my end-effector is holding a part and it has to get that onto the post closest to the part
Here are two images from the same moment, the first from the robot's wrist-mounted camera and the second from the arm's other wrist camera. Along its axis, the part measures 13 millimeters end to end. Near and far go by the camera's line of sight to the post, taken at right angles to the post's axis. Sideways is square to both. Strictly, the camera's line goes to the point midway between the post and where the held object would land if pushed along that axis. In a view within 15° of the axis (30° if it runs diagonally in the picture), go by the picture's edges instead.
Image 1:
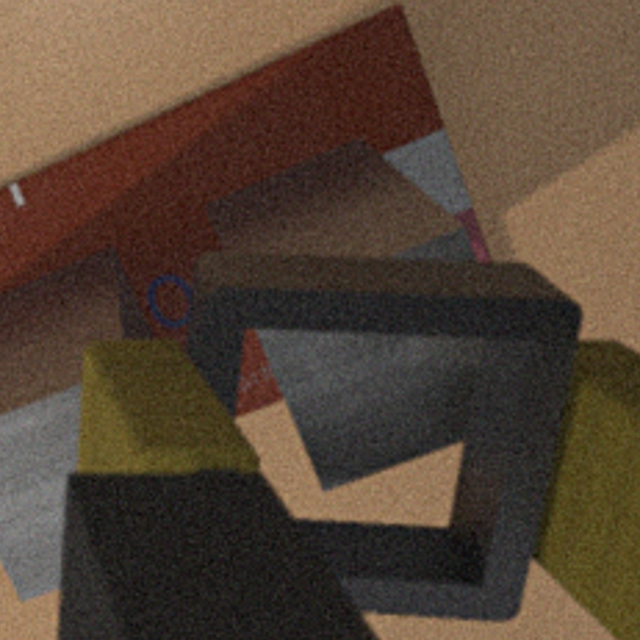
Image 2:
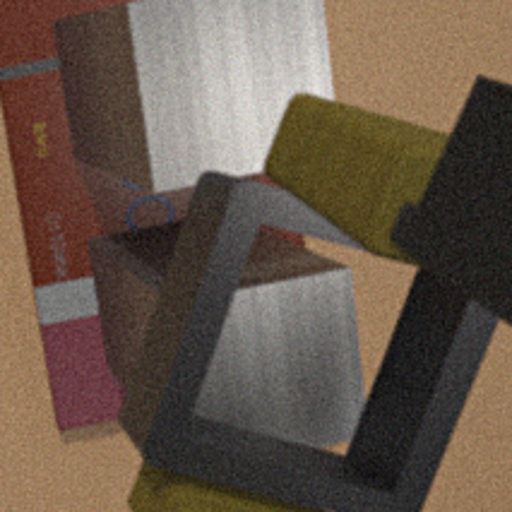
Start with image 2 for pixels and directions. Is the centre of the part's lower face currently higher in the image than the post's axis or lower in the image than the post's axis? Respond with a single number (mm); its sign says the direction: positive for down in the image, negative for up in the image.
-6.2
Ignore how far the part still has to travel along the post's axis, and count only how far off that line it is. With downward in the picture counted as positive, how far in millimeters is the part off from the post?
-6.2 mm
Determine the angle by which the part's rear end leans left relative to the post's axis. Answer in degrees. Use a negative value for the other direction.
0
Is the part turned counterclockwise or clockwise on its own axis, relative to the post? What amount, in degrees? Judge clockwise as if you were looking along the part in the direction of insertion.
Clockwise, 27°
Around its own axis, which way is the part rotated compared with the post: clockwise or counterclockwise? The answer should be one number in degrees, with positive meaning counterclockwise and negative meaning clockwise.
-27
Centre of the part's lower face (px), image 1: (341, 411)
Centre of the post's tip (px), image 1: (390, 365)
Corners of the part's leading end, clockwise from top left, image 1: (194, 250), (539, 262), (480, 561), (167, 542)
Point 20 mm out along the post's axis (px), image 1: (439, 439)
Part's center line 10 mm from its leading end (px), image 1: (361, 449)
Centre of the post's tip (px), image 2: (271, 371)
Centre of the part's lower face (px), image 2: (285, 334)
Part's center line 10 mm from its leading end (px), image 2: (318, 356)
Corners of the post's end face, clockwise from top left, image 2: (171, 303), (351, 267), (369, 437), (195, 471)
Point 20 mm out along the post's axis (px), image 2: (338, 421)
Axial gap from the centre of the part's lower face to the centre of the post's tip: 6.4 mm
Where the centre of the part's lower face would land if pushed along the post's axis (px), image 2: (265, 322)
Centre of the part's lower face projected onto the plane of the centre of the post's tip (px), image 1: (330, 389)
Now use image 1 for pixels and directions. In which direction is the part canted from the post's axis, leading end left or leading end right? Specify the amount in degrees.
0°
